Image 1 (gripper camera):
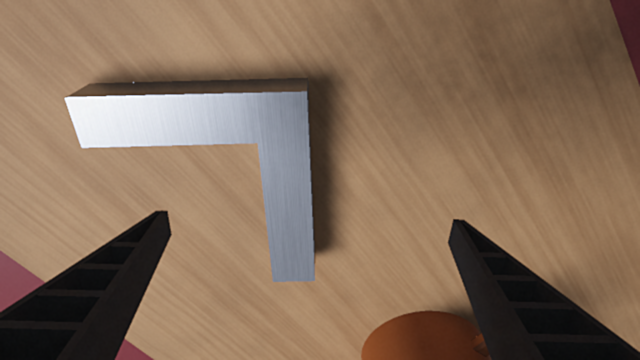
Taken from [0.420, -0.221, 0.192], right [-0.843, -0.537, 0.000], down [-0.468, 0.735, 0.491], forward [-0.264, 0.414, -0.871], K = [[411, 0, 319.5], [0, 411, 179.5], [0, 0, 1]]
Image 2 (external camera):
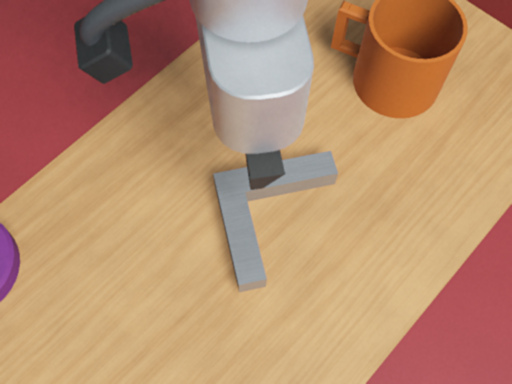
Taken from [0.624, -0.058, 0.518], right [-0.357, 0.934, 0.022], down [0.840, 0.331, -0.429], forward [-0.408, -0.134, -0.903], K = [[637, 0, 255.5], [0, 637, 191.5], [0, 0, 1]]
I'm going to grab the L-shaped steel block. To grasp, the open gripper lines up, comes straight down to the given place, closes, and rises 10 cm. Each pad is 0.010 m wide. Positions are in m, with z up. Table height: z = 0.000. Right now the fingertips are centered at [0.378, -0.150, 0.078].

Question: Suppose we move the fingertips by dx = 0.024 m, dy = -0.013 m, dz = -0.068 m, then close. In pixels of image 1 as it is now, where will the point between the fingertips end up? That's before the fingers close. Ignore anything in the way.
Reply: [282, 95]

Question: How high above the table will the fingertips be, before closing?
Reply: 0.010 m

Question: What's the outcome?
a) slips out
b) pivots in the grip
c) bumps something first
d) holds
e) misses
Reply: c
